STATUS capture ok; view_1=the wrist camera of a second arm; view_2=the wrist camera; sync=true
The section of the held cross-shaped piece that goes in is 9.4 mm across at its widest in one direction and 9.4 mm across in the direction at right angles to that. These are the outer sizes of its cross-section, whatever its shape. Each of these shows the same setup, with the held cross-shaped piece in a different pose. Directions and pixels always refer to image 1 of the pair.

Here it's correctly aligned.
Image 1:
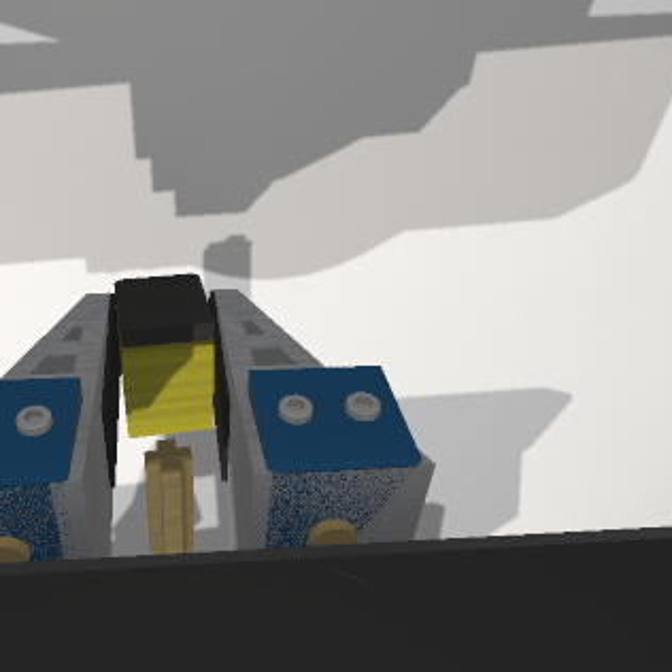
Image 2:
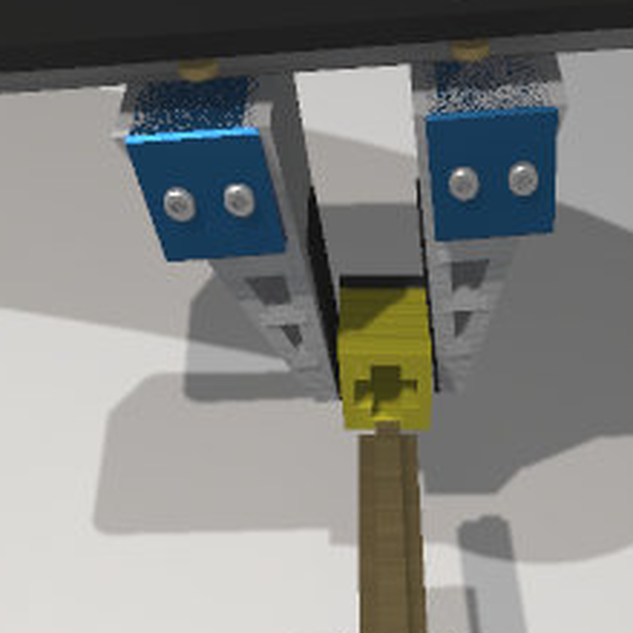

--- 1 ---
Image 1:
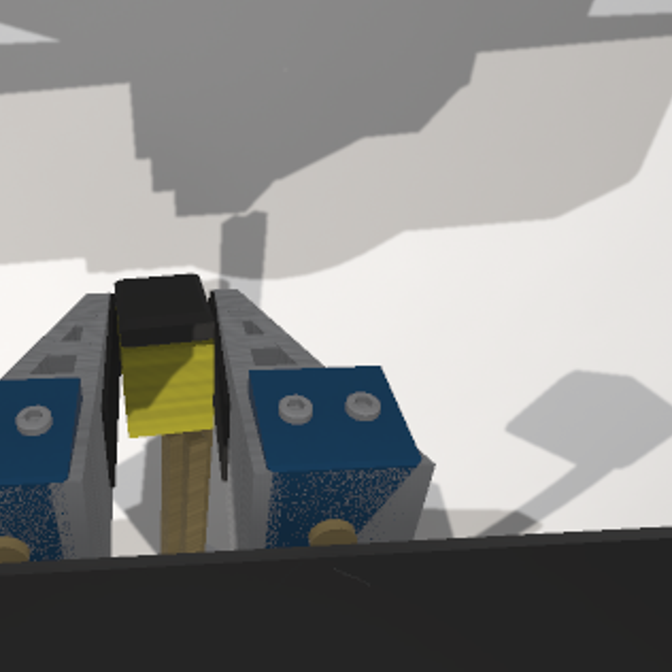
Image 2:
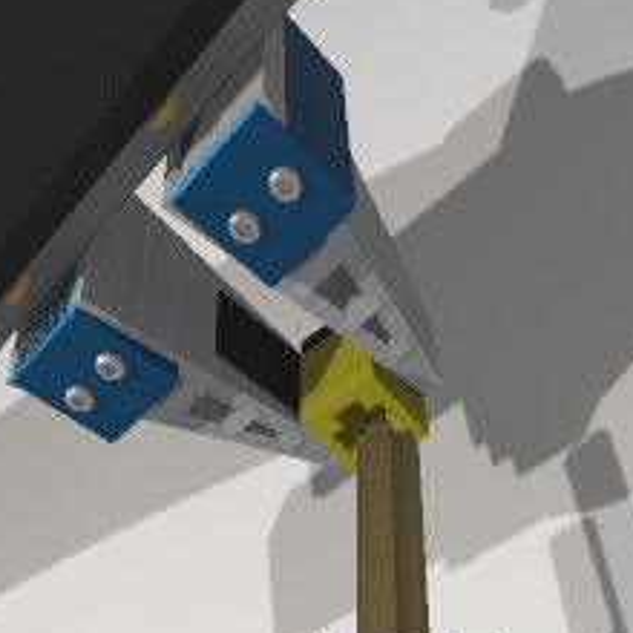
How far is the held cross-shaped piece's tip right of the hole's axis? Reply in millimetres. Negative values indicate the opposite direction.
4.0

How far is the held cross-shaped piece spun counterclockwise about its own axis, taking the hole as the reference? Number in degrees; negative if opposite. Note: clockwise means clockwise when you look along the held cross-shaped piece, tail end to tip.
-19

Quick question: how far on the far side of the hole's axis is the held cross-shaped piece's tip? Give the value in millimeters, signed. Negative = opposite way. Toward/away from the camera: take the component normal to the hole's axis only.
0.8

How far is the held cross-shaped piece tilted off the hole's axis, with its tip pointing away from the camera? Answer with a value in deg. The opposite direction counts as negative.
0
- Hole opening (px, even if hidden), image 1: (166, 405)
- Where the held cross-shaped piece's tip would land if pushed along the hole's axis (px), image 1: (187, 402)

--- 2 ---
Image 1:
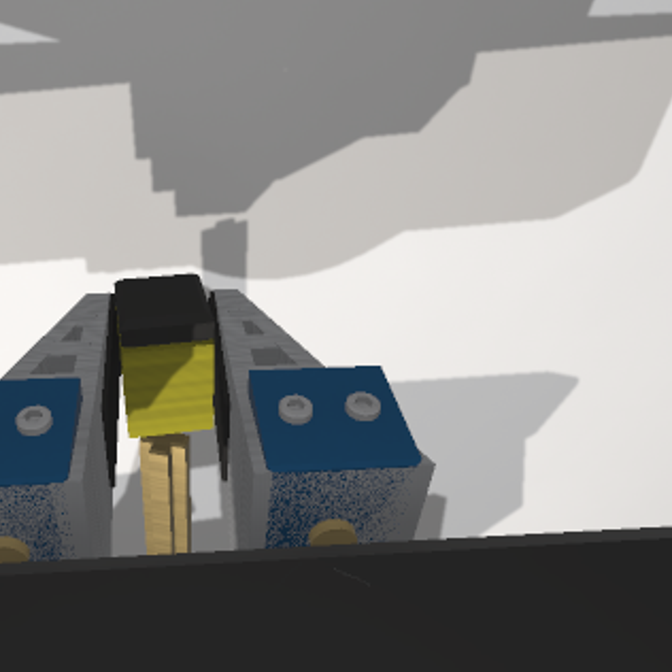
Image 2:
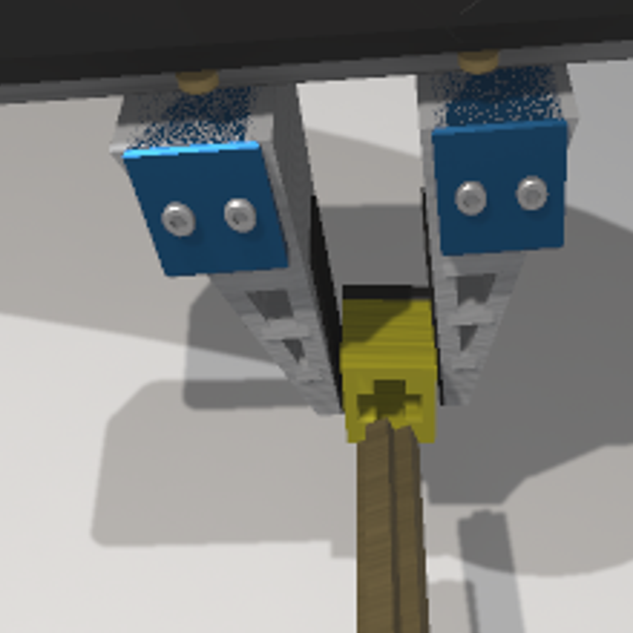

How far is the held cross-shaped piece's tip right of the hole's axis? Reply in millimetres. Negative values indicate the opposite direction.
-0.6

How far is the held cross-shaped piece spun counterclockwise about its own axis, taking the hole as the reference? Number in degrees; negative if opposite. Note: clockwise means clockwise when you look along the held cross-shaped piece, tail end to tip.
23

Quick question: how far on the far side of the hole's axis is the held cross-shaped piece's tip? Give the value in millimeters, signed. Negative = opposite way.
0.1

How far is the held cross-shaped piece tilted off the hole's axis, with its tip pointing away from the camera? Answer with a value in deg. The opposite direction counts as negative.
0
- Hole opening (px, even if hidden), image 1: (166, 405)
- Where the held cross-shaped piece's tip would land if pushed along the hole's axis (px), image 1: (163, 405)
